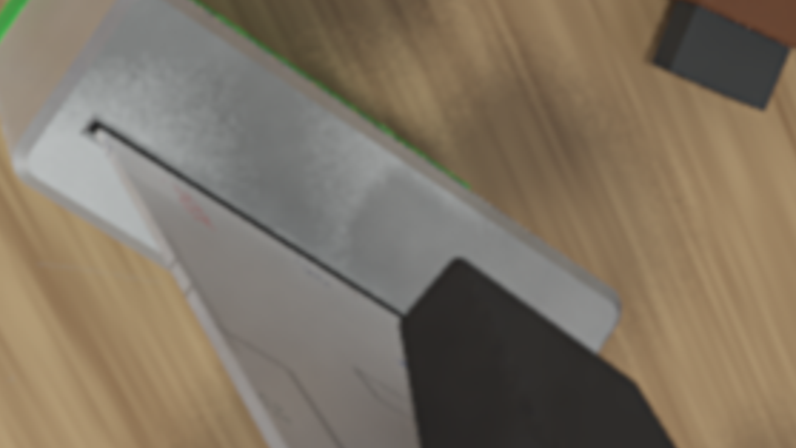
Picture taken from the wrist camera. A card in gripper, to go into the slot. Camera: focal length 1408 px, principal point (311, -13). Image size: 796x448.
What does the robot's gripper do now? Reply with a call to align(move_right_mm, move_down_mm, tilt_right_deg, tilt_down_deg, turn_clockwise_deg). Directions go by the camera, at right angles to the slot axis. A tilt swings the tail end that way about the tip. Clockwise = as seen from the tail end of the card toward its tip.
align(0.0, 0.1, 0, 0, 0)
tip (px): (285, 250)
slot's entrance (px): (280, 244)
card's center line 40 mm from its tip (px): (397, 384)
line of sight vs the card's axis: 23°
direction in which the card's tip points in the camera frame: [-0.27, -0.13, 0.95]
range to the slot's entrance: 17.2 cm
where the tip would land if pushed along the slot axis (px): (280, 244)
